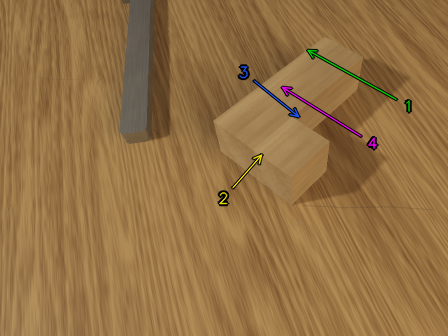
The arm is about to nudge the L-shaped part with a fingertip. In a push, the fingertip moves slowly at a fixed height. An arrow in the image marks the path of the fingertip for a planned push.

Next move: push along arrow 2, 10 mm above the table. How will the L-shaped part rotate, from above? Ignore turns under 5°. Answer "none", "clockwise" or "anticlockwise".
none
